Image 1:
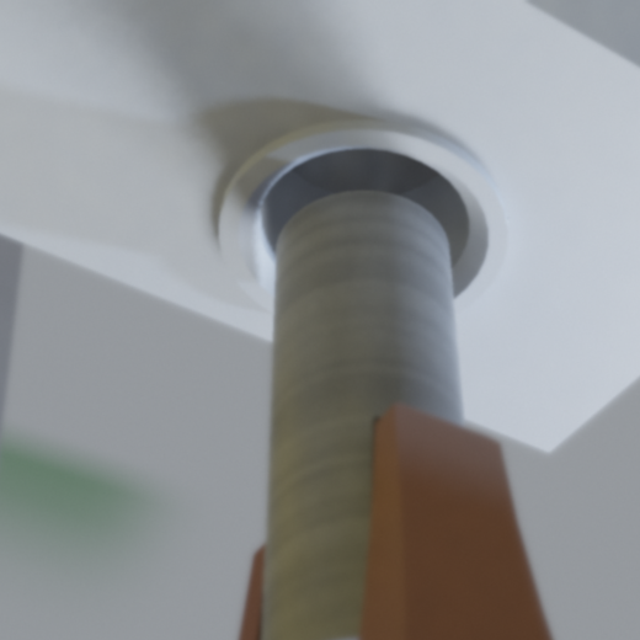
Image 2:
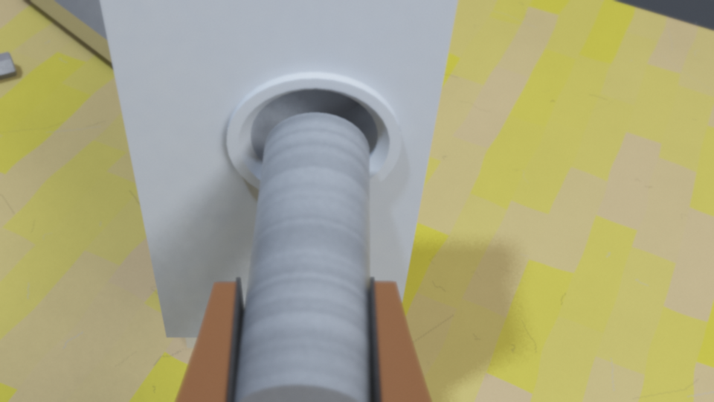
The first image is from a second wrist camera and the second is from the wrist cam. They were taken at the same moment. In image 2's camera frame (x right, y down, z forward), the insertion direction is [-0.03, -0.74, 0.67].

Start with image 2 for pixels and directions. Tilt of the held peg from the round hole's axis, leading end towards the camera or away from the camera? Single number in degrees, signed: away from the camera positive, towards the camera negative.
+1
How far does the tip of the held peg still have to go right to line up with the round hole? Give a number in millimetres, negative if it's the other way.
-0.5
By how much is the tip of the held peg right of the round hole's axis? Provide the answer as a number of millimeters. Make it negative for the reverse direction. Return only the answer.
+0.5
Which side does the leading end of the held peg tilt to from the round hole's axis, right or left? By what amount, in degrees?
2° right
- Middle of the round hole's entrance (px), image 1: (364, 242)
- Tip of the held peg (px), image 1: (362, 256)
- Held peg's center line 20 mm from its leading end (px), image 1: (366, 397)
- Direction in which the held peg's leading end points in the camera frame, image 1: [-0.07, -0.73, 0.68]
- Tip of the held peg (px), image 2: (317, 152)
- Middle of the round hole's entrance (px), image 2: (314, 146)
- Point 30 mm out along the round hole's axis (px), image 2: (313, 282)
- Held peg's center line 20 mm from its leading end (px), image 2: (312, 238)
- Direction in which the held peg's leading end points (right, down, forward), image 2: [0.01, -0.73, 0.68]
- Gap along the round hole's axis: 1.8 mm
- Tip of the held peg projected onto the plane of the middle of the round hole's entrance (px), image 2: (317, 145)
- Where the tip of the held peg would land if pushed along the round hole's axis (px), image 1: (363, 245)
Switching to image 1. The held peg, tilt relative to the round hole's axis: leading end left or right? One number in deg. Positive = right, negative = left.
-2
